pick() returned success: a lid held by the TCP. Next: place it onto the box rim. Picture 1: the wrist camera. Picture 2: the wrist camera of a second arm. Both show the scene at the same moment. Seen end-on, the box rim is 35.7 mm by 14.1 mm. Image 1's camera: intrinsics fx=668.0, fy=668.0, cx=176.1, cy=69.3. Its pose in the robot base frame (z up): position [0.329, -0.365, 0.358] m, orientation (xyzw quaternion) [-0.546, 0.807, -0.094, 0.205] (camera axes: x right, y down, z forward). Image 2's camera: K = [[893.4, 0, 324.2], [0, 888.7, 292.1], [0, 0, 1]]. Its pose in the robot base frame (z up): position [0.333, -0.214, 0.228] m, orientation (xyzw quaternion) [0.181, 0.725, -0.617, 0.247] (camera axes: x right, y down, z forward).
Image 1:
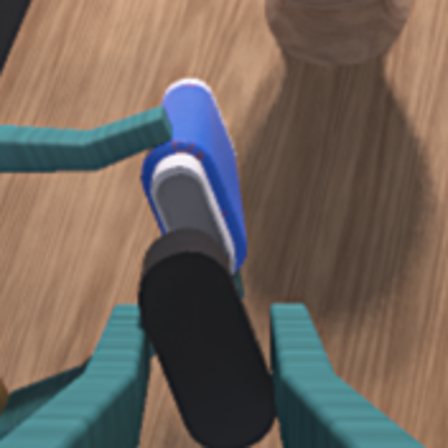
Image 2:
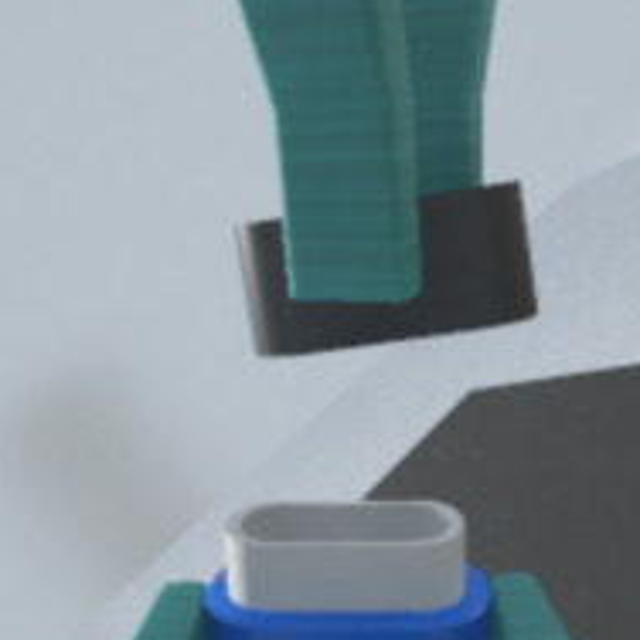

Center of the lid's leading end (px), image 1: x=203, y=316
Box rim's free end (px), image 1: x=193, y=229
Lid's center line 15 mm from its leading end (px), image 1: x=206, y=344
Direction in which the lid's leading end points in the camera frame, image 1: [-0.01, -0.01, 1.00]
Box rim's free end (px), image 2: x=343, y=521
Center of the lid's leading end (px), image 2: x=395, y=332
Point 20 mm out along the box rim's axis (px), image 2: x=339, y=395
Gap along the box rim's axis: 29.4 mm
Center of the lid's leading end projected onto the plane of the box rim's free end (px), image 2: x=399, y=522
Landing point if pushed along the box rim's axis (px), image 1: x=203, y=257
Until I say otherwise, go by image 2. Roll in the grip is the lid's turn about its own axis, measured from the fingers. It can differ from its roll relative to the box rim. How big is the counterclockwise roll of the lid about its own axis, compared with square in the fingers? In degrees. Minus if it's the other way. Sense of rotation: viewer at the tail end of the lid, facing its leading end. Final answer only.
20
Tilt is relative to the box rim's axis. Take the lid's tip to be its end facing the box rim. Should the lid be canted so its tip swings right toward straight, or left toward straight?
Left
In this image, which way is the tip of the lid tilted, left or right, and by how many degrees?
Right, 7 degrees
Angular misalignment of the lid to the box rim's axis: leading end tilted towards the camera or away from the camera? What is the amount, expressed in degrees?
Towards, 7 degrees
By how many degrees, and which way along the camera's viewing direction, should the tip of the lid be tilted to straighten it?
7° away from the camera
